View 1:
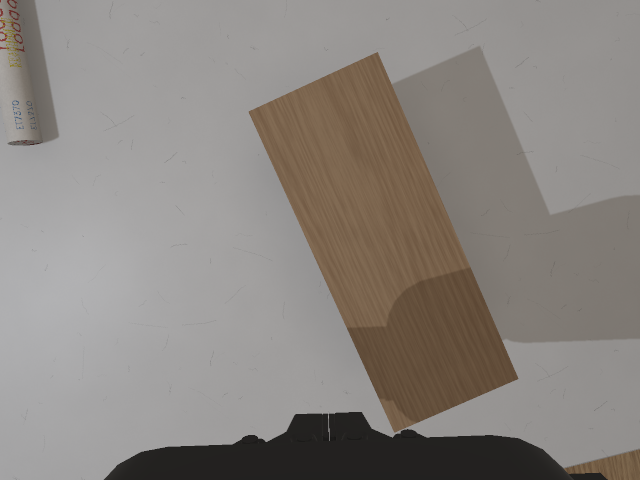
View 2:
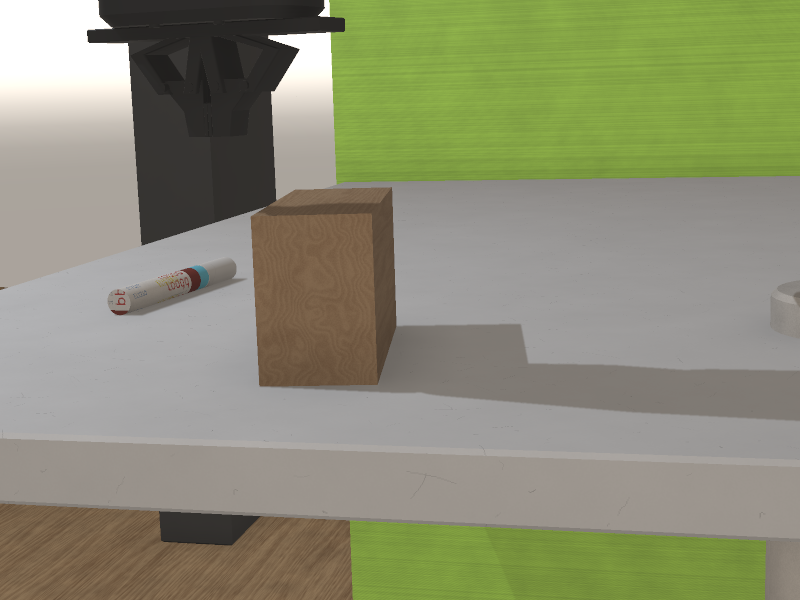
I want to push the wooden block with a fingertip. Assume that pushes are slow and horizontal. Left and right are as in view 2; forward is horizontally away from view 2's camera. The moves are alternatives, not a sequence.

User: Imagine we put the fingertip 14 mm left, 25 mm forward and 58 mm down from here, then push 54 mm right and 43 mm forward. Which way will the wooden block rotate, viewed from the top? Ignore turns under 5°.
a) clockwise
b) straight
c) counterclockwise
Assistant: a

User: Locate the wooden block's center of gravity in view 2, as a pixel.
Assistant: [332, 277]

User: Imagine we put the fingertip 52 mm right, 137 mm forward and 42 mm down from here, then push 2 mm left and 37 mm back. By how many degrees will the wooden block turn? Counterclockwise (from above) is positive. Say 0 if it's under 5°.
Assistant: 0

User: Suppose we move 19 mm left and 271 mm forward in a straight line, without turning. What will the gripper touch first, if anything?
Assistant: Nothing
